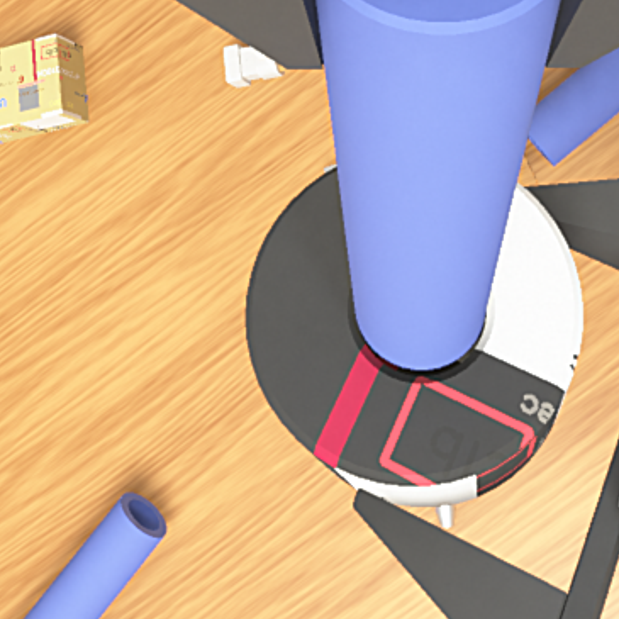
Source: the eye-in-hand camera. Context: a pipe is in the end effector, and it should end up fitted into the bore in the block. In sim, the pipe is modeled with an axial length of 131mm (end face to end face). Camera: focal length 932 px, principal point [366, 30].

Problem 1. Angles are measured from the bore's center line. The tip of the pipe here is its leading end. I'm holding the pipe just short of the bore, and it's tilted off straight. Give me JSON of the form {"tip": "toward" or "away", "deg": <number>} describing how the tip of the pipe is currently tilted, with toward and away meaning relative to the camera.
{"tip": "toward", "deg": 1.6}
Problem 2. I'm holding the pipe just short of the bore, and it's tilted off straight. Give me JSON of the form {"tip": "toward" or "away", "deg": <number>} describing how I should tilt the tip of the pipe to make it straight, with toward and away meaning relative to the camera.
{"tip": "away", "deg": 1.6}
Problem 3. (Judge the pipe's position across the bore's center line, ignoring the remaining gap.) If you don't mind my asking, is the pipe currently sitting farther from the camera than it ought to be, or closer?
closer
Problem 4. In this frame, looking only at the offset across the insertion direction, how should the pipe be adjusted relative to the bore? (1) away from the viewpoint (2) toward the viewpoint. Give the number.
1
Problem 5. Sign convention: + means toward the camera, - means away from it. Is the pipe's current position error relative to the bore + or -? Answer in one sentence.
The error is +.
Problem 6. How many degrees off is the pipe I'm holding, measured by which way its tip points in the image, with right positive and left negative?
-4.8°
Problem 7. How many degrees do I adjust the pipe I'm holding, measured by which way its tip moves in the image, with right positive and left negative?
4.8°
